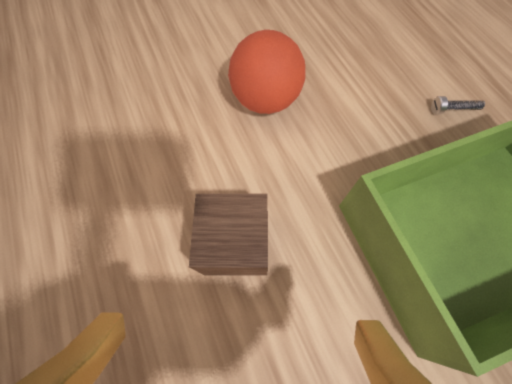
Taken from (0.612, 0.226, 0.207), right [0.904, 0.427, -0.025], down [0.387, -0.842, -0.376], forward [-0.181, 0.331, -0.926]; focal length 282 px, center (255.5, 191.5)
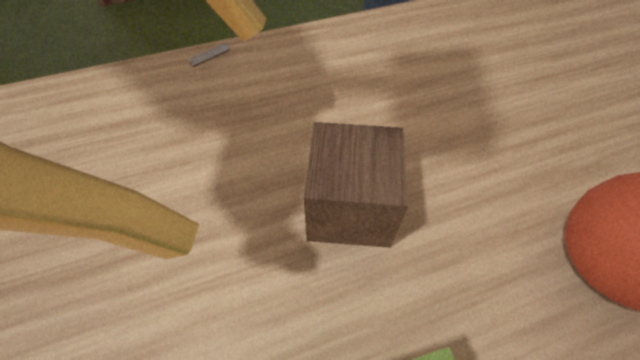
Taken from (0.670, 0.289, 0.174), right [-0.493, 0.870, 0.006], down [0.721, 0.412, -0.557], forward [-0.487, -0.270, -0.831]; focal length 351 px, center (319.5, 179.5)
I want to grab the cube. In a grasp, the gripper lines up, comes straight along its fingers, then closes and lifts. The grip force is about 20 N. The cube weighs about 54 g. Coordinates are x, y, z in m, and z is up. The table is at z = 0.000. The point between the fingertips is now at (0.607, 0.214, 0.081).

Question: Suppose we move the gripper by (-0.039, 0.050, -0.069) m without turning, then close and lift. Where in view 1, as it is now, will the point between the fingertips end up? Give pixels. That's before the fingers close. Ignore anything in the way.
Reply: (229, 225)

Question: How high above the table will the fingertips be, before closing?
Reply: 0.012 m

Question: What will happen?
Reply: It's held firmly, and lifts cleanly.
